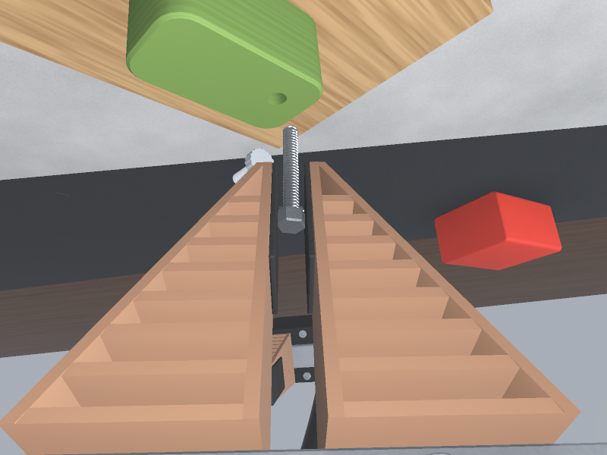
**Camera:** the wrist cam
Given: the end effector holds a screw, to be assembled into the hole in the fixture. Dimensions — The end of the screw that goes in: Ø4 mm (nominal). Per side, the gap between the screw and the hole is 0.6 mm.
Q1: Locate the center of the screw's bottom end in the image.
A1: (290, 130)

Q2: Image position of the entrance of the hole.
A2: (276, 98)

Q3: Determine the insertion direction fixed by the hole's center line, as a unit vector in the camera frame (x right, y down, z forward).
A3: [-0.08, -0.93, 0.35]

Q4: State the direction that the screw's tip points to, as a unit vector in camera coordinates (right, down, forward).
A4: [-0.02, -0.85, 0.53]

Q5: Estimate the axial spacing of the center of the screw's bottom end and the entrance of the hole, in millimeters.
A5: 8 mm

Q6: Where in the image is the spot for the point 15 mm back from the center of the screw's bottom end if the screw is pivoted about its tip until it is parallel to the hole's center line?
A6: (294, 182)

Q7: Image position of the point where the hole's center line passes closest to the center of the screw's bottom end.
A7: (278, 126)

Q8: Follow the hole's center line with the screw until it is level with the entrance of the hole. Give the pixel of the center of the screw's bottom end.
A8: (288, 103)

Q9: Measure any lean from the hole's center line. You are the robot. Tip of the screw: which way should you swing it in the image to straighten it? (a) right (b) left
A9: b

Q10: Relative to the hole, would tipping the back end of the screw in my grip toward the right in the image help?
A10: Yes

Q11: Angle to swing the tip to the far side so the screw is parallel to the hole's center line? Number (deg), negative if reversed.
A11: -12

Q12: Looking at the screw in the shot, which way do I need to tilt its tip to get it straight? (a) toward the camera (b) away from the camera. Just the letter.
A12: a

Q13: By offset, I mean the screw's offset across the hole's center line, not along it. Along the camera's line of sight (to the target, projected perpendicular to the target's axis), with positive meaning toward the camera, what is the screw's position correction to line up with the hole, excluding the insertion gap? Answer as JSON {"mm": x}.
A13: {"mm": 2}

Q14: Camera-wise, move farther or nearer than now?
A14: Nearer
